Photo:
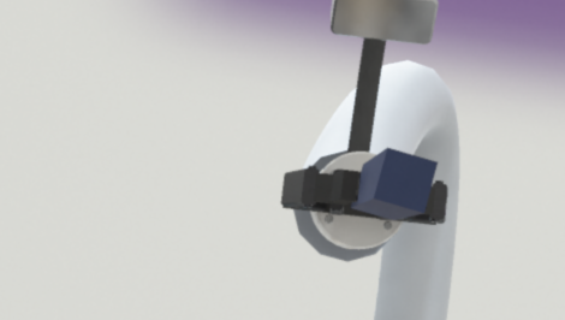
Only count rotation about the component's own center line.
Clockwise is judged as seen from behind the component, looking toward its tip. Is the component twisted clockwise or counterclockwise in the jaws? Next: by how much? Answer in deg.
Counterclockwise, 9°
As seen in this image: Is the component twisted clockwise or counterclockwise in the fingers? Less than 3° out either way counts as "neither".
Clockwise
